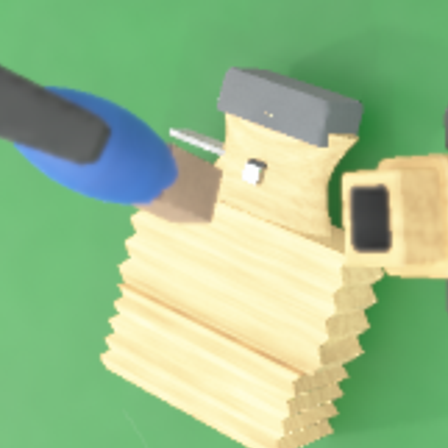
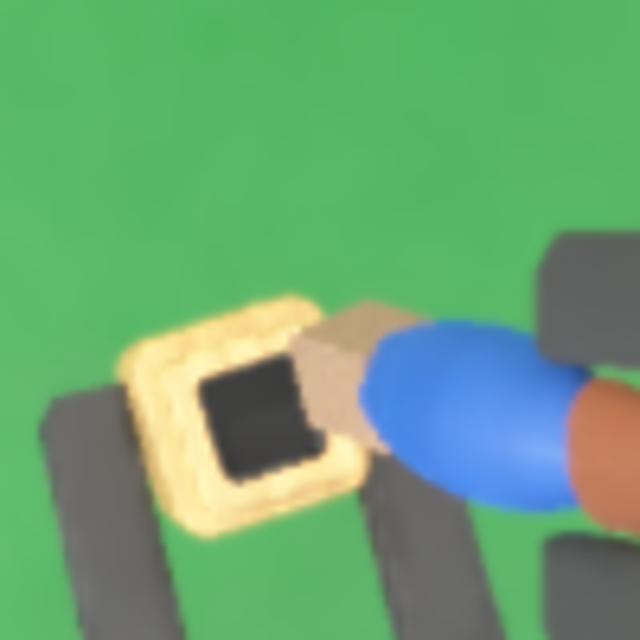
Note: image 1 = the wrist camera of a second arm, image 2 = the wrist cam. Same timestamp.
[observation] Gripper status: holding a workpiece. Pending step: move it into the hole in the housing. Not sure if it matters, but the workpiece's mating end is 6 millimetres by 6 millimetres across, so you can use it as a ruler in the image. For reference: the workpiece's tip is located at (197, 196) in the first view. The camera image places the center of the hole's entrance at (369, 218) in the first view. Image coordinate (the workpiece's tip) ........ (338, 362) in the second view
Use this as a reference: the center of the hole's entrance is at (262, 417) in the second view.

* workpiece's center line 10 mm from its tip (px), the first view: (131, 165)
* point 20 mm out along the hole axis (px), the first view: (213, 227)
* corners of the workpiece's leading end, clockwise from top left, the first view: (183, 170), (224, 169), (212, 224), (170, 223)
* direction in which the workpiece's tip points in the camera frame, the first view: [0.64, 0.39, 0.67]
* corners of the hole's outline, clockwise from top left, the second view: (196, 383), (294, 351), (327, 451), (229, 483)
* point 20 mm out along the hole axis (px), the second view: (301, 423)
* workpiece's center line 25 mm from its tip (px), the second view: (606, 451)
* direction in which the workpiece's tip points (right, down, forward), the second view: [-0.42, -0.08, 0.90]
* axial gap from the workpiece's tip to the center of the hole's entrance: 20.2 mm
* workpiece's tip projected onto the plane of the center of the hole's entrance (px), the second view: (294, 363)
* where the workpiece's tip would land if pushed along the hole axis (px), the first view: (353, 190)

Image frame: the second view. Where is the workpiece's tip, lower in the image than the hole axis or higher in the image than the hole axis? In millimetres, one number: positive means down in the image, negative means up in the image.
-3.5

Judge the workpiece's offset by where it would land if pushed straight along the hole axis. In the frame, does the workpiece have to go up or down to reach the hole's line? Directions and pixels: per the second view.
It has to go down in the frame.

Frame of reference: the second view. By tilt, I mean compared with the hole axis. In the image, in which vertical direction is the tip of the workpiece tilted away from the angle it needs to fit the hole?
Up

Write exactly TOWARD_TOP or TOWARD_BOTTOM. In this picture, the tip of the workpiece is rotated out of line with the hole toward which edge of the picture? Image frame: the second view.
TOWARD_TOP

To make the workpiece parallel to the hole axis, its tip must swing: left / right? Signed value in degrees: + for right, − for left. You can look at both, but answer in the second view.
24.2

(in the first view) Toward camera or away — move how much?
2.7 mm toward the camera.

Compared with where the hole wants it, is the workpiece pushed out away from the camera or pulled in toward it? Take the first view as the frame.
Pushed out

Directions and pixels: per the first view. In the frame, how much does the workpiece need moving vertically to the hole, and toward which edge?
3.2 mm, toward the bottom edge

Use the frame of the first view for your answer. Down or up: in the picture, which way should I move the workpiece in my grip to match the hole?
down
